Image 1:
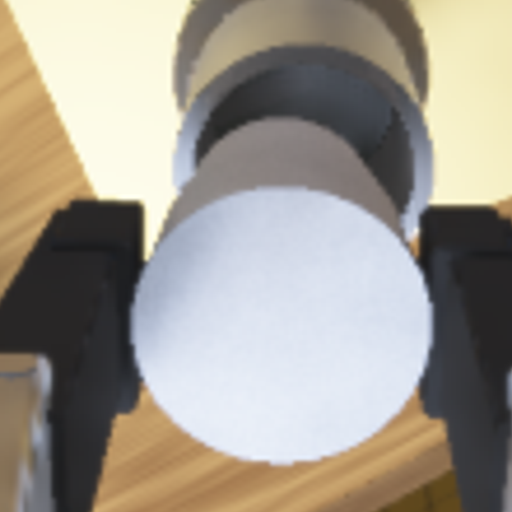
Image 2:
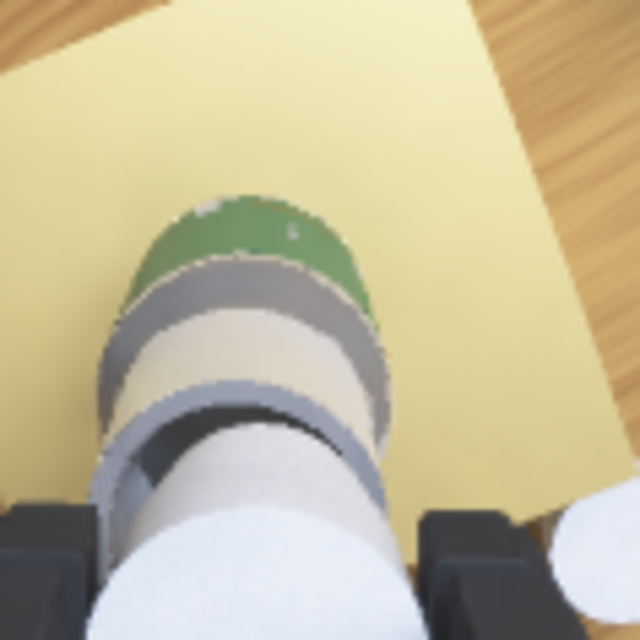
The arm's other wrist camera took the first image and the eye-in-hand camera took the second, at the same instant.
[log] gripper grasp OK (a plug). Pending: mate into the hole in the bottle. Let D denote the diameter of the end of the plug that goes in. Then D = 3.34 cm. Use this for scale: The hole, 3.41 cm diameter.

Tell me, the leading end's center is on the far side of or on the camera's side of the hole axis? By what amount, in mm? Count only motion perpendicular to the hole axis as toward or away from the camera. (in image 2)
2.9 mm to the camera's side
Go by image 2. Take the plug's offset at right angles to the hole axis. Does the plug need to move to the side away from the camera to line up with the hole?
Yes
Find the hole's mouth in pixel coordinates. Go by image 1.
(303, 172)
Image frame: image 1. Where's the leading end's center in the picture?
(281, 207)
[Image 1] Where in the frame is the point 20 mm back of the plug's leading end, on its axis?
(281, 254)
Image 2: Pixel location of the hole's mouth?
(236, 527)
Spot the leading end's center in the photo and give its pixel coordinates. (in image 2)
(261, 527)
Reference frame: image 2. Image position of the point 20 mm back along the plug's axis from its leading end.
(259, 583)
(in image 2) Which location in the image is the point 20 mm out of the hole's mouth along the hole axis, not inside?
(233, 581)
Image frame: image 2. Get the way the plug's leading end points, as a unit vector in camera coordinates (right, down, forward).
[0.01, -0.35, 0.94]
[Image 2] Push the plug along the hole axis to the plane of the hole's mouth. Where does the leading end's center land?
(261, 507)
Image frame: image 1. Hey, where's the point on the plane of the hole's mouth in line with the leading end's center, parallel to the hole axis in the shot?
(282, 190)
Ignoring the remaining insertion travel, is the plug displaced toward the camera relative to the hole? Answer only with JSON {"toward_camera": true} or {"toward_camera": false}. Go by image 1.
{"toward_camera": false}
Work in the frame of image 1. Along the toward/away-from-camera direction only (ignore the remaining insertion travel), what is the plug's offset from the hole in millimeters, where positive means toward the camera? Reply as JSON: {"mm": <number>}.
{"mm": -2.8}
